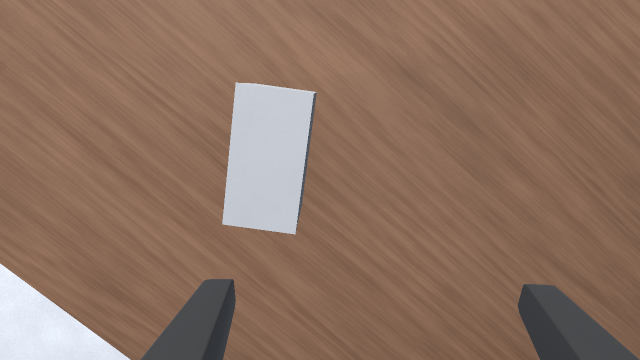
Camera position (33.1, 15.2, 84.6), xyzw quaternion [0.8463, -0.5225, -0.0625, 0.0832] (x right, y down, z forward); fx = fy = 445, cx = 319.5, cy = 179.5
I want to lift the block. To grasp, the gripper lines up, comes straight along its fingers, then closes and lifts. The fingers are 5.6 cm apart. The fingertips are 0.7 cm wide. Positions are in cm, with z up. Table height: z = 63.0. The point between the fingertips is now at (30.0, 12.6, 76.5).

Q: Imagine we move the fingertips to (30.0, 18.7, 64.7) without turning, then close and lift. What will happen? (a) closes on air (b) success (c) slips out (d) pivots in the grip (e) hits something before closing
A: e

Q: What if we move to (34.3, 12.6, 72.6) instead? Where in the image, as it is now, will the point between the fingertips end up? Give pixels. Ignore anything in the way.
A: (438, 90)

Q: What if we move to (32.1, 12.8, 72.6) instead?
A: (392, 158)
